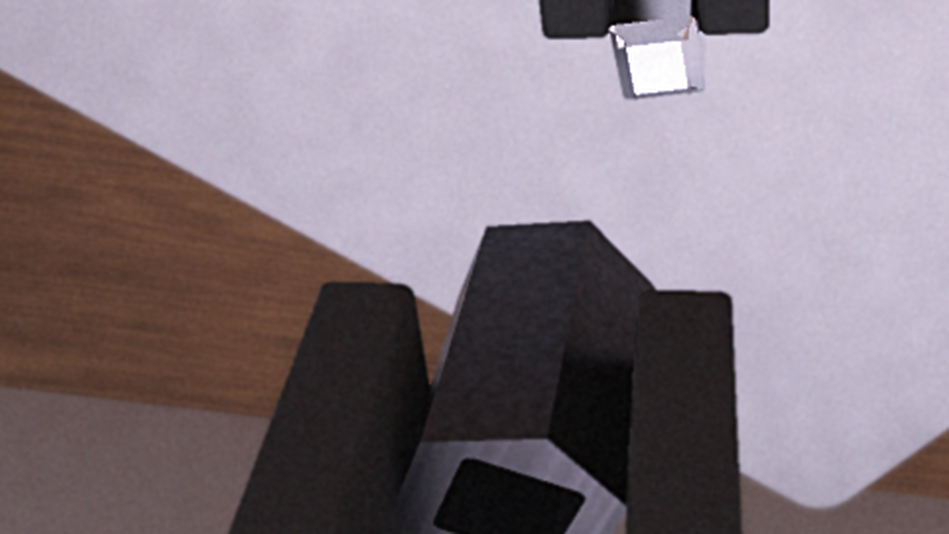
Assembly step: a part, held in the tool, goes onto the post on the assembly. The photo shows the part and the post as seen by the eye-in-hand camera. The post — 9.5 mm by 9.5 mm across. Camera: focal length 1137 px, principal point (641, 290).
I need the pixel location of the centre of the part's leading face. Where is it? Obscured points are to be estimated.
(555, 289)

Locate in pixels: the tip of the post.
(657, 67)

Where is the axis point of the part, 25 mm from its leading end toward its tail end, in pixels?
(509, 504)

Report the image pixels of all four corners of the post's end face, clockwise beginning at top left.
(616, 40), (687, 31), (697, 94), (628, 102)

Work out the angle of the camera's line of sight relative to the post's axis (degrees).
30 degrees

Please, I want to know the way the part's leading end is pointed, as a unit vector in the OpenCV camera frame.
[0.09, -0.67, 0.74]

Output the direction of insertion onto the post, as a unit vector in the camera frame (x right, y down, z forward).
[0.06, -0.66, 0.75]

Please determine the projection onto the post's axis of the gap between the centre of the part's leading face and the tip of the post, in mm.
30.1 mm

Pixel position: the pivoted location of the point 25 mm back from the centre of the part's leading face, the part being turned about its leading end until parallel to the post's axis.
(519, 502)

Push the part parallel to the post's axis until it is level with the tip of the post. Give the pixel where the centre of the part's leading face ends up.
(586, 115)

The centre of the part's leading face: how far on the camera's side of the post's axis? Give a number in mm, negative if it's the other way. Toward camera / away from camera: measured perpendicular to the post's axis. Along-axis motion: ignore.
-7.4

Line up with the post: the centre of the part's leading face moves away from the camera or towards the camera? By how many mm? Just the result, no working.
towards, 7.4 mm

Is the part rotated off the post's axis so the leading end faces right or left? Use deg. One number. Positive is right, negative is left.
2

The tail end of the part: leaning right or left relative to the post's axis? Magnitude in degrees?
left, 2 degrees

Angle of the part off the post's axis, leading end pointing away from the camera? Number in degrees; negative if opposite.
-1

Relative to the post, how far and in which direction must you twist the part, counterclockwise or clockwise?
Twist it 31° counterclockwise.

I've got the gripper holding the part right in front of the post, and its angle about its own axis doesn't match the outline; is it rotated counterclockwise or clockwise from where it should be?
It's rotated 31° clockwise from where it should be.
